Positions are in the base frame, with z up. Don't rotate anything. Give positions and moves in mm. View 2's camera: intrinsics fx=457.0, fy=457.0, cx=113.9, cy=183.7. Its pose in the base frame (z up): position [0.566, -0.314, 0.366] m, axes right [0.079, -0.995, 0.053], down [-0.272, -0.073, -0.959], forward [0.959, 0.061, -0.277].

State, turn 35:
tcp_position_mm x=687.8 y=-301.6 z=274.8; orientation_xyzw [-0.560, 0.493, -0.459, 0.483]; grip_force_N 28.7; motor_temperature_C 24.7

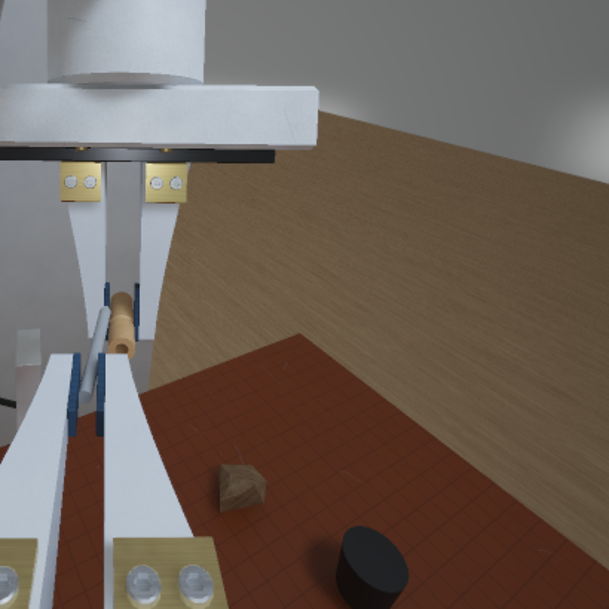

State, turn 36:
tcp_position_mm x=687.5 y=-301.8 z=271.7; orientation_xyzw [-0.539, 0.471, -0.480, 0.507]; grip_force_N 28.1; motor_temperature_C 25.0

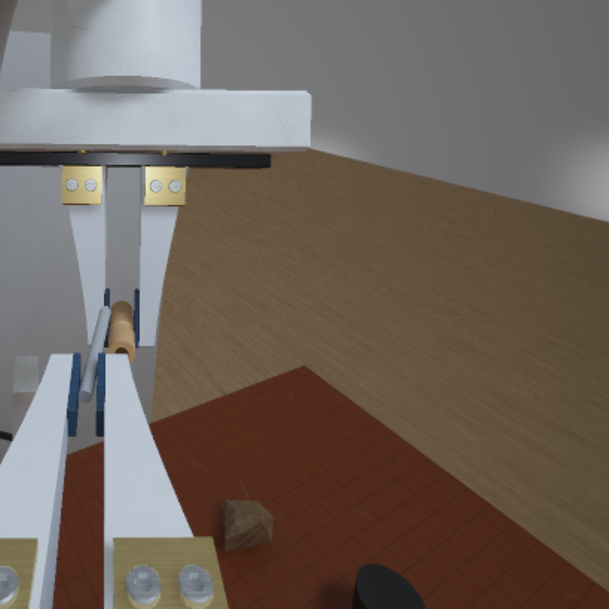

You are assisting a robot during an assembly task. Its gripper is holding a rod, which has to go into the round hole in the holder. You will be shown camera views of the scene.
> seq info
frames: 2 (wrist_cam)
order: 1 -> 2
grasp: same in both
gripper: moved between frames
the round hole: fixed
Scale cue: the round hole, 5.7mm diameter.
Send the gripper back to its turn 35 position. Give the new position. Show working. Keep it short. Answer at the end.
Now at x=687.5 y=-301.8 z=271.7
Move by x=0.3 y=0.2 z=3.1
x: 687.5 + 0.3 = 687.8
y: -301.8 + 0.2 = -301.6
z: 271.7 + 3.1 = 274.8
=> x=687.8 y=-301.6 z=274.8
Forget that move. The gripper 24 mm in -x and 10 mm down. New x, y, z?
x=663.5 y=-301.8 z=261.7
